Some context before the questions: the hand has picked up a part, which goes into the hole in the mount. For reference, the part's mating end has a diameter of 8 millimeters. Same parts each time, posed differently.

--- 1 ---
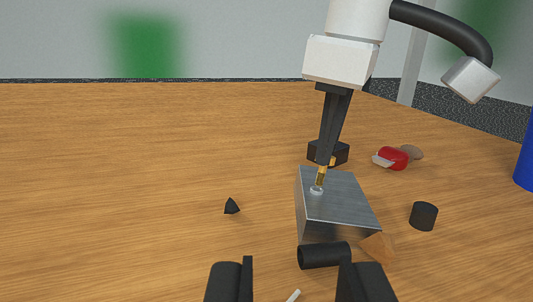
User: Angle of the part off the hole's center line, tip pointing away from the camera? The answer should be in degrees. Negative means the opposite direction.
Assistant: -10
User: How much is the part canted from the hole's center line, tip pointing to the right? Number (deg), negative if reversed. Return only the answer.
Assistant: -1
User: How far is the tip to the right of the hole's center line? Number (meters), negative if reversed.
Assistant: 0.0006
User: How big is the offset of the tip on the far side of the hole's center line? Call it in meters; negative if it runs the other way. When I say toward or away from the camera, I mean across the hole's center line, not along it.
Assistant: 0.0021
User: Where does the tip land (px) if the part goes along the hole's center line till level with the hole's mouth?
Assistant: (317, 187)
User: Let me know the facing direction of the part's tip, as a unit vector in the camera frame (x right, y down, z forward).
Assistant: [-0.21, 0.95, 0.23]

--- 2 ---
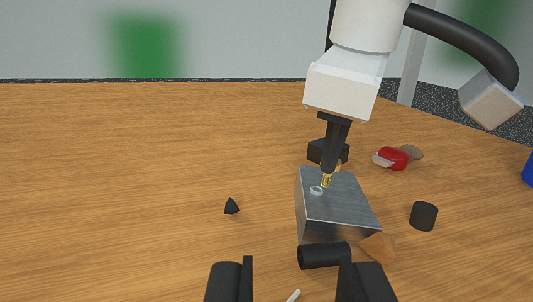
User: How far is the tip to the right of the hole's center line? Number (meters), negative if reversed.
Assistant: 0.0066
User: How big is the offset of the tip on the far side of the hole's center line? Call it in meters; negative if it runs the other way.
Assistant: 0.0061
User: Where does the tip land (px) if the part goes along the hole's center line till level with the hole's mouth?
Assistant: (324, 187)
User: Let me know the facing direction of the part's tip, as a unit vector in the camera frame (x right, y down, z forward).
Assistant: [-0.10, 0.82, 0.56]
